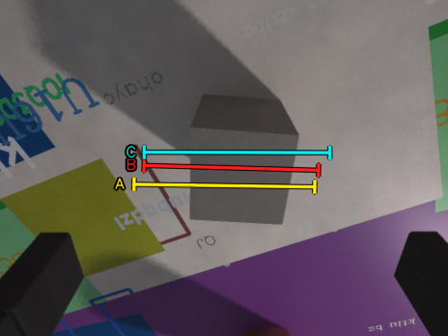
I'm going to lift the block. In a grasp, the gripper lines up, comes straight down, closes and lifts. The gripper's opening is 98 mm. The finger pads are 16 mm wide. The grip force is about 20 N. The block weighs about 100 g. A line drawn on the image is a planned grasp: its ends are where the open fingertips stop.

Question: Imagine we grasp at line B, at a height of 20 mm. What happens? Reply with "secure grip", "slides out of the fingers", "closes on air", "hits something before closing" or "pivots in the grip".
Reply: secure grip
